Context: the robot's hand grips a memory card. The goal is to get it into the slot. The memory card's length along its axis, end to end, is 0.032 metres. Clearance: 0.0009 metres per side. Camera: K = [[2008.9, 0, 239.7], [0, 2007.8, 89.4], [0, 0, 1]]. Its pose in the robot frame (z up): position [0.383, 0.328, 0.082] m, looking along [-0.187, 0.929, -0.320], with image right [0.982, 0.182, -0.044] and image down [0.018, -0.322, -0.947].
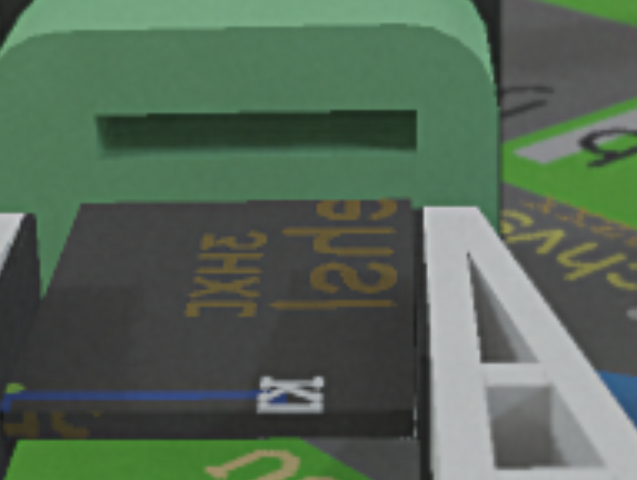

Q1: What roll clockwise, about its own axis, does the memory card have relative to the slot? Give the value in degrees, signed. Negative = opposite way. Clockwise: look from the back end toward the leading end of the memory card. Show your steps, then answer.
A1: Across its leading end, its midline runs from [82, 215] to [412, 211]
Matched to the slot, that would run from [82, 215] to [412, 211]
So it's rolled about 0°
Final answer: 0
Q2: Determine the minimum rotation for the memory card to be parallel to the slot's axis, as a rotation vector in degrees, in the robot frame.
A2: [0, 0, 0]
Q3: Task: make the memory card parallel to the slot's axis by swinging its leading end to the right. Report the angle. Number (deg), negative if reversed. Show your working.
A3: Leading end at [246, 213]
30 mm back along its center line: [209, 408]
If it were straight, that would be at [212, 408]
The difference has a component of 2.7 px to the left
At about 17.12 px/mm, that's 2.7 / 17.12 = 0.2 mm
Its back end leans asin(0.2 / 30) = 0° that way
Final answer: 0
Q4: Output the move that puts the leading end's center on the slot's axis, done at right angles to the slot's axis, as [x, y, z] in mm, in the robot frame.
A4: [-0.3, 0.0, 0.2]
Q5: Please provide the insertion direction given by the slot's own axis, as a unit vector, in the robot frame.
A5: [-0.11, 0.99, 0.00]
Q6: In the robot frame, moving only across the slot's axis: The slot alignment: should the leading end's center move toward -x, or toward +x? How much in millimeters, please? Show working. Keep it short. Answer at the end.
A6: Move to the right ≈ -0.3 mm, along [0.97, 0.11, -0.21]
Move further from the camera ≈ -0.2 mm, along [-0.20, -0.02, -0.98]
x: -0.3 × 0.97 + -0.2 × -0.2 = -0.3 mm
Final answer: 0.3 mm -x
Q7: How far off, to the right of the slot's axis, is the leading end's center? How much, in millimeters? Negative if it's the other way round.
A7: +0.3
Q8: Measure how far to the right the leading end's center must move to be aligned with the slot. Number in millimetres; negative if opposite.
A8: -0.3
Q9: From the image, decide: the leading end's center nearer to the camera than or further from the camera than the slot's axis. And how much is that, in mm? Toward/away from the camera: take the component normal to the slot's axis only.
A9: 0.2 mm further
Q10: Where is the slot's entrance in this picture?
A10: [256, 134]
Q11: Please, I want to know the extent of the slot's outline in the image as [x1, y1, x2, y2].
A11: [95, 109, 417, 159]
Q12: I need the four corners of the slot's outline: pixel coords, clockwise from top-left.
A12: [95, 115], [416, 109], [417, 154], [98, 159]
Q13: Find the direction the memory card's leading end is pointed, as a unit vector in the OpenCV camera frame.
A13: [0.08, -0.32, 0.94]
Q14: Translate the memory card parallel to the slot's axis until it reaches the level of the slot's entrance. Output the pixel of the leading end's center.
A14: [259, 137]
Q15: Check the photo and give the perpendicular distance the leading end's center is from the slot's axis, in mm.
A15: 0.4
